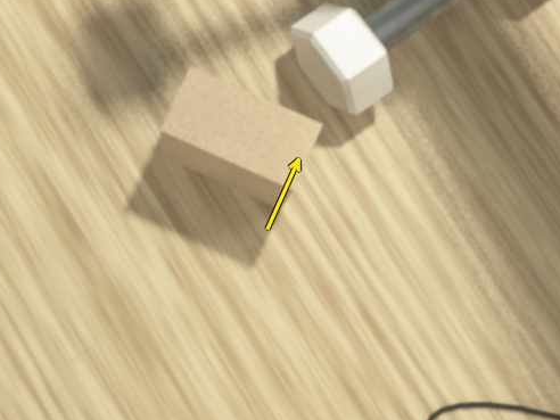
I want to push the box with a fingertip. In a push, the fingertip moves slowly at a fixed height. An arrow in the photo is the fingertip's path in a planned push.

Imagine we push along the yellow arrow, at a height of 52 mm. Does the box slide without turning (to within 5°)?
No

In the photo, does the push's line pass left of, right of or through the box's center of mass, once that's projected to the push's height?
Right of it

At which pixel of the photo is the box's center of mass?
[237, 140]

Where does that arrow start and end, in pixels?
From [267, 228] to [298, 160]
